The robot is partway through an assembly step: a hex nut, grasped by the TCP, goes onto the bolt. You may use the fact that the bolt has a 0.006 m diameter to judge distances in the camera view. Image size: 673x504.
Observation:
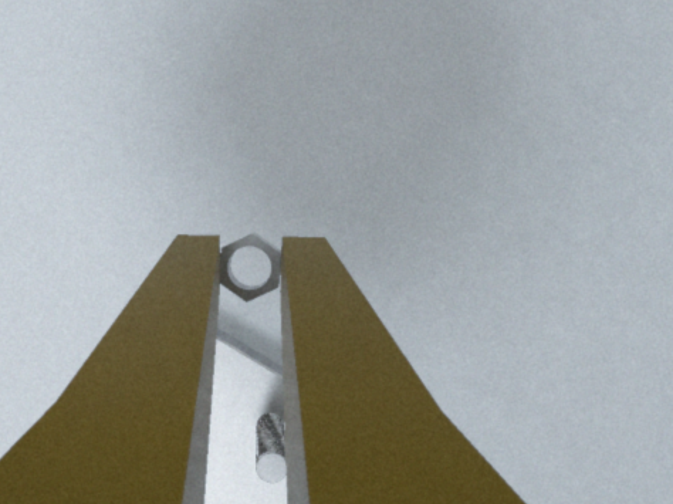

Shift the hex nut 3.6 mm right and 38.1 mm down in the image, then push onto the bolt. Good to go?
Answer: No. Swing the hex nut's rear end 4.0 degrees right, pivoting on its leading end. Then make that move, and slide it straight on.
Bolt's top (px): (271, 468)
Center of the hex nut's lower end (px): (251, 264)
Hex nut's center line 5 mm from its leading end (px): (249, 268)
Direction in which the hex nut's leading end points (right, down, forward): [0.10, -0.06, 0.99]
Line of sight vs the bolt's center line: 22.5 degrees
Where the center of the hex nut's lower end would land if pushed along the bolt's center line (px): (252, 259)
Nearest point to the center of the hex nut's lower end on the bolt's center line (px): (272, 487)
